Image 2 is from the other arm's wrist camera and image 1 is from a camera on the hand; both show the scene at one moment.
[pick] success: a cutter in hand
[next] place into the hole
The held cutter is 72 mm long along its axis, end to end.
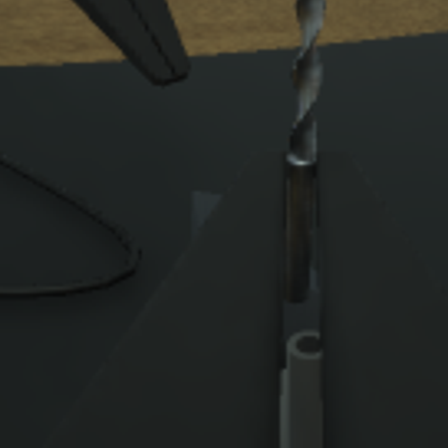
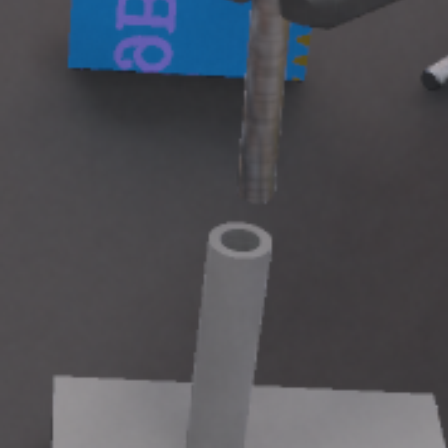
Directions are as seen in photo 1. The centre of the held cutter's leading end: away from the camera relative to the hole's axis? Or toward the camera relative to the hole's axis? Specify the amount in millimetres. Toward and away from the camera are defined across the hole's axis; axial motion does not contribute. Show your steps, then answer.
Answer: Photo 1: leading end at (294, 297), hole at (310, 344)
Photo 2: leading end at (255, 196), hole at (240, 240)
Let g be the gap along the axis, d the offset away from photo 1's camera, and s the offset to the right in photo 1
s ≈ -2.9 mm
In photo 1 it looks 9.5 mm out along the axis: 0.76 g + 0.65 d + 0.01 s = 9.5
In photo 2 it looks 6.2 mm out along the axis: 0.83 g - 0.49 d + 0.27 s = 6.2
Solving: g = 10.1 mm, d = 2.9 mm
Answer: Away, 2.9 mm
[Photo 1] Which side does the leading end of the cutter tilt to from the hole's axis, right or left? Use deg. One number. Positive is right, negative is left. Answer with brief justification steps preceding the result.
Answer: Leading end at (294, 297)
50 mm back along its center line: (307, 67)
If it were straight, that would be at (294, 67)
The difference has a component of 12.6 px right
At about 5.83 px/mm, that's 12.6 / 5.83 = 2.2 mm
Its upper end leans asin(2.2 / 50) = 3° that way, so its leading end points left
Answer: -3
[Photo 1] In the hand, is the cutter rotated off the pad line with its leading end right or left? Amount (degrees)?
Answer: Left, 2°
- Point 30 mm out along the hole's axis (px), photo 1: (310, 222)
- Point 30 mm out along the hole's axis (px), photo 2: (264, 53)
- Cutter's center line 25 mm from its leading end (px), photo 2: (269, 30)
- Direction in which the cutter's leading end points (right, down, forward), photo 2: [0.03, 0.81, 0.58]
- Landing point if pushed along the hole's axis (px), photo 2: (247, 256)
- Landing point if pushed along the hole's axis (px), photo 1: (295, 336)
